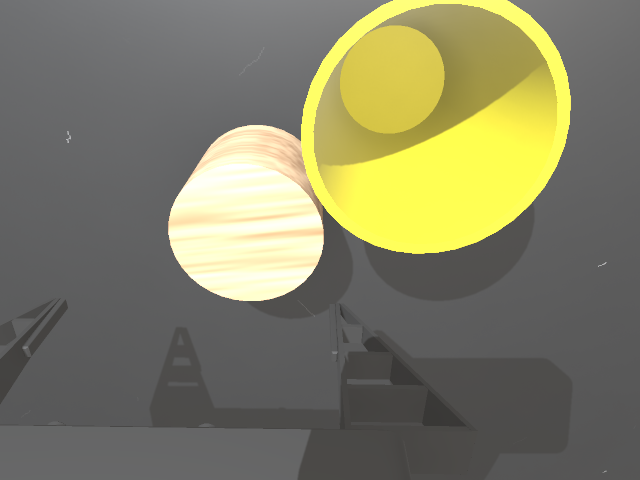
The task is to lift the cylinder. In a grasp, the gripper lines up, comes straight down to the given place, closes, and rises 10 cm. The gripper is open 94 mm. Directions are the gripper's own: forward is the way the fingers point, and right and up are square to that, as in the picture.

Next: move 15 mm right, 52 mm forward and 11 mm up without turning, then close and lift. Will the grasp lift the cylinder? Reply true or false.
true
